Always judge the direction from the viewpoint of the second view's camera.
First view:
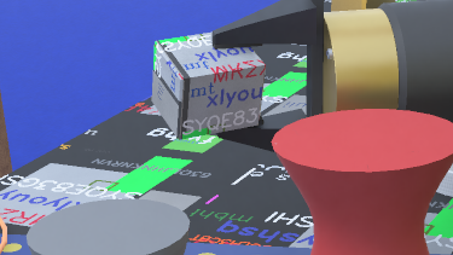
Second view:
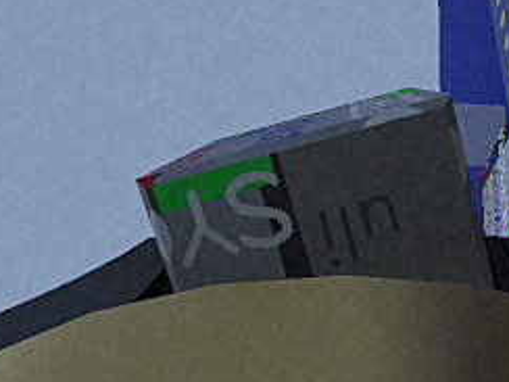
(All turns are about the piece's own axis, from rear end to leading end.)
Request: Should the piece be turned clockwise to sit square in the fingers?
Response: Yes

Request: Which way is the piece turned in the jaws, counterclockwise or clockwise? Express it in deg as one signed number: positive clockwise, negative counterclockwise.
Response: -15
